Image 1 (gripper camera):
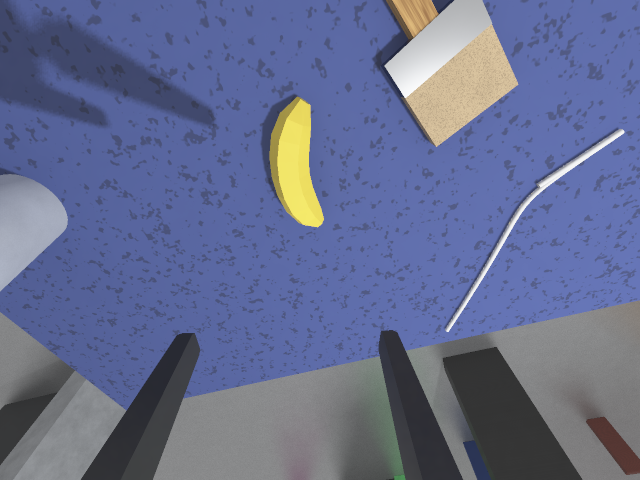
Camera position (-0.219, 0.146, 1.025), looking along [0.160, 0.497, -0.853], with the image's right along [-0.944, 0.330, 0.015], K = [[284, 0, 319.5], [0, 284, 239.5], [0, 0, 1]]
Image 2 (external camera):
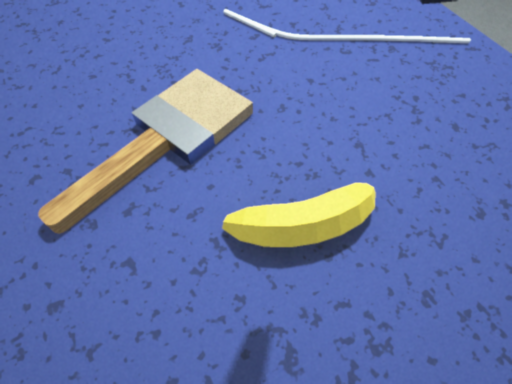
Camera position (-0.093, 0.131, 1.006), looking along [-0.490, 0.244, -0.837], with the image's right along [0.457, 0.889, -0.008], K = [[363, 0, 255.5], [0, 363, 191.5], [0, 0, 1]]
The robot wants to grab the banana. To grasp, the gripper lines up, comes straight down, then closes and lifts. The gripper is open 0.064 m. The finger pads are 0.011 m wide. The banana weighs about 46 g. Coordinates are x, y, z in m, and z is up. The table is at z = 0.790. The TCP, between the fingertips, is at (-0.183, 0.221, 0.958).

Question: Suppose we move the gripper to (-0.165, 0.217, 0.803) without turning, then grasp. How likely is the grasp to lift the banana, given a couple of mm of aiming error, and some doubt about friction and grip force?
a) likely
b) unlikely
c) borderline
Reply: c

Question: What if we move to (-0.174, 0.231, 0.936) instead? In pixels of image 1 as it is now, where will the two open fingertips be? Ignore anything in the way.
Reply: (210, 318) and (355, 316)

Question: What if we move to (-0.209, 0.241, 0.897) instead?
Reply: (297, 262) and (412, 261)
